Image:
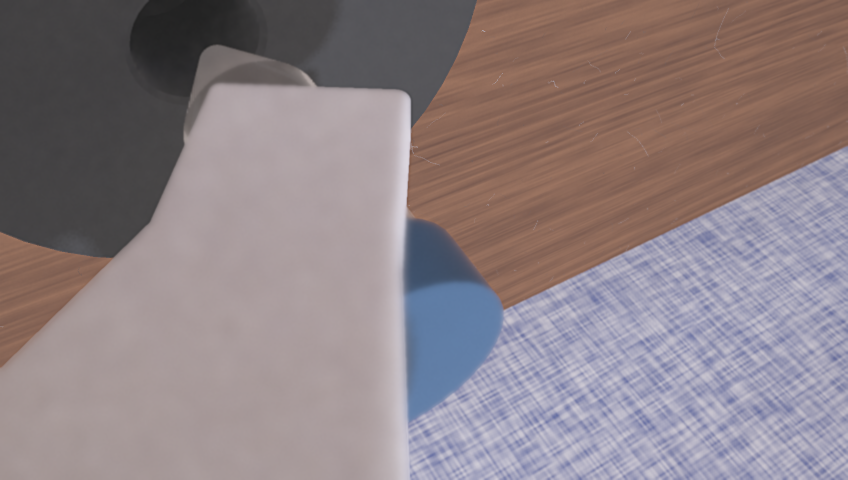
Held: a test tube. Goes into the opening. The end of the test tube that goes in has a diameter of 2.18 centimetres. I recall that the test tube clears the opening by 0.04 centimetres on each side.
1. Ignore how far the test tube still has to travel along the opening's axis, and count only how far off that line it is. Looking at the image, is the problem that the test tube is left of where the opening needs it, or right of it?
It's right of it.
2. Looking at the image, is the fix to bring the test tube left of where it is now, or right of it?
The fix is to bring it left.
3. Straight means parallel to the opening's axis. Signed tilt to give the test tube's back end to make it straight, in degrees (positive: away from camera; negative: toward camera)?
+3°
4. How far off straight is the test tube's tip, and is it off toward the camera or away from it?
3°, away from the camera
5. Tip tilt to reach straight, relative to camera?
3° toward the camera.
